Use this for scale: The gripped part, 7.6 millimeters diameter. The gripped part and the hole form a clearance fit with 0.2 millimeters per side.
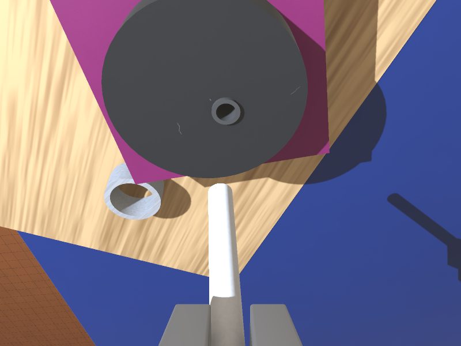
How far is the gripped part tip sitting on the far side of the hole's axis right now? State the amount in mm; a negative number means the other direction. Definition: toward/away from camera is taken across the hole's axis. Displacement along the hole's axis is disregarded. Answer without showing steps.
2.8
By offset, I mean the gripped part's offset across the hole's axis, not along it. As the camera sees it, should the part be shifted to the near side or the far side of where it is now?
the near side
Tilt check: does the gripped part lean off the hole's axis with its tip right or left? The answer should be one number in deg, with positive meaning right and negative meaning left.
-2
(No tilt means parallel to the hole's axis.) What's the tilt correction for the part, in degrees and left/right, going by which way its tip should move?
2° right
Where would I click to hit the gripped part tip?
(220, 192)
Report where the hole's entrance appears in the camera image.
(226, 112)
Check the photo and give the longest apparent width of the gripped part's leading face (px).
24
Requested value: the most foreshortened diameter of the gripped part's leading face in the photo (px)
18
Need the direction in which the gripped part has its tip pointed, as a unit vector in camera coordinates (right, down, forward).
[-0.05, -0.63, 0.78]
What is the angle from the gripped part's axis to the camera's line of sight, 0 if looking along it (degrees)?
42
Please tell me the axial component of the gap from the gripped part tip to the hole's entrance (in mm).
44.4
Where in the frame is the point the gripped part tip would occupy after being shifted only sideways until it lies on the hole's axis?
(227, 185)
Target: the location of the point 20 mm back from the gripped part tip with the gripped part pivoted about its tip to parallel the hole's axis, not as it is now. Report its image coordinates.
(220, 241)
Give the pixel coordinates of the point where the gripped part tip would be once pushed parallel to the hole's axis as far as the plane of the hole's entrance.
(220, 118)
